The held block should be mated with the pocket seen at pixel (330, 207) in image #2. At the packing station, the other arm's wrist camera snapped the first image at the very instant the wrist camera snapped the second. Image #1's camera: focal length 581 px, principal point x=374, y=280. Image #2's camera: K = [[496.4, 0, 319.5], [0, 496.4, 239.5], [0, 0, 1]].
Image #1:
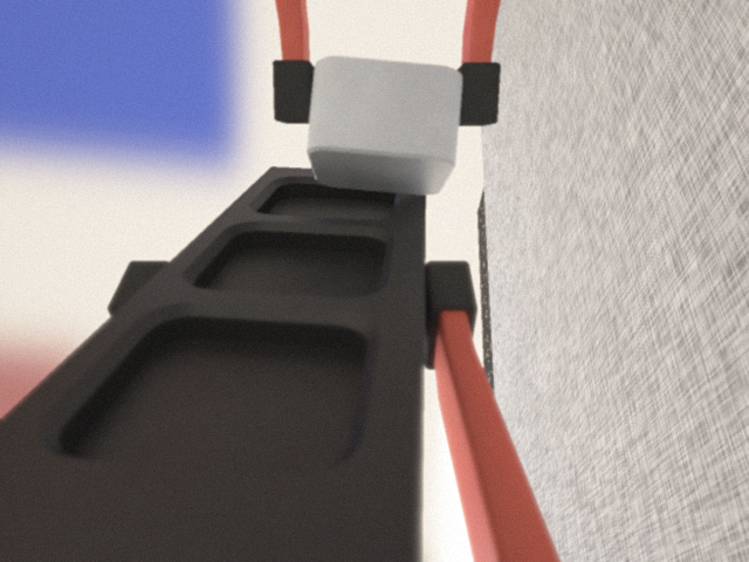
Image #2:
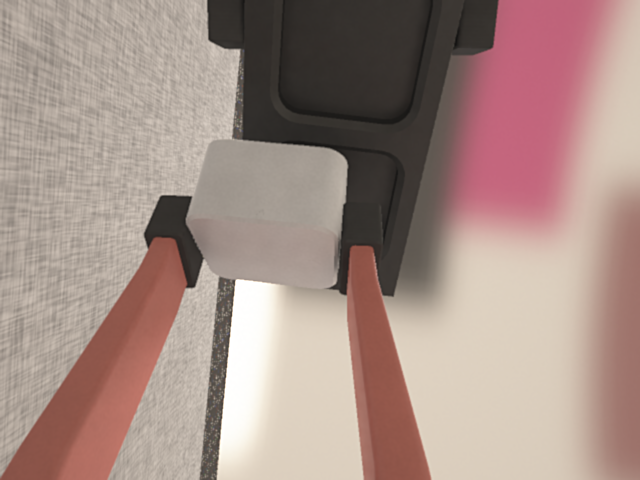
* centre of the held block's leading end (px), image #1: x=379, y=175
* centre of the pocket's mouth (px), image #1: x=330, y=195
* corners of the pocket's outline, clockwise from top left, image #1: x=281, y=176, x=397, y=182, x=390, y=218, x=249, y=211
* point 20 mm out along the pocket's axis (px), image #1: x=329, y=128
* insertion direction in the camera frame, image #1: [-0.03, 0.91, 0.41]
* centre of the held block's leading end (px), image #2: x=281, y=183
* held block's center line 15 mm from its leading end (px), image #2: x=272, y=227
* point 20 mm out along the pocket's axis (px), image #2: x=328, y=241
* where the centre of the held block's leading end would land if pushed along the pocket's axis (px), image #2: x=285, y=169
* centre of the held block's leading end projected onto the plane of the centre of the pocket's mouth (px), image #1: x=378, y=209

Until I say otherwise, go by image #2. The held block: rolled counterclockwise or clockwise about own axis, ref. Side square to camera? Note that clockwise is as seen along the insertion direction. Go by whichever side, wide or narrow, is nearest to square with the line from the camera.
counterclockwise

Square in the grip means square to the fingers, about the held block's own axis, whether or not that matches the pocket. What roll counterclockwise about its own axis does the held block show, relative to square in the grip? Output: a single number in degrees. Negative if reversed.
+1

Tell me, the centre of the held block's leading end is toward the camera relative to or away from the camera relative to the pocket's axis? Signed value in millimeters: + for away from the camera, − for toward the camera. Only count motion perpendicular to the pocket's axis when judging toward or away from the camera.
-10.7

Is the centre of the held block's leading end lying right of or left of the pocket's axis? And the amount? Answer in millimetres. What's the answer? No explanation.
left, 16.5 mm

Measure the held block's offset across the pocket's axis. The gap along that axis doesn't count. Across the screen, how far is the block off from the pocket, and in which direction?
16.5 mm to the left

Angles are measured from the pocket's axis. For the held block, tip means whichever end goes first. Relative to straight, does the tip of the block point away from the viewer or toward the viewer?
toward

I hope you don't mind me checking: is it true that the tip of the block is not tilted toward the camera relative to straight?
No

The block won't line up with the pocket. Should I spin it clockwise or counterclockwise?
Spin it 4° clockwise.

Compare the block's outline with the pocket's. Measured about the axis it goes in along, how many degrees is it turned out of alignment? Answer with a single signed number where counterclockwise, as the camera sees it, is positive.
+4 degrees

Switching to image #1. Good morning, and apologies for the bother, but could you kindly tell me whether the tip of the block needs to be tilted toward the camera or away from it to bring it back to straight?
Away

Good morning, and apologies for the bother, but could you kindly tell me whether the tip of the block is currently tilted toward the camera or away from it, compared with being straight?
Toward

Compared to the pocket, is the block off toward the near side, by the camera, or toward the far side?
Toward the near side, 13.4 mm.
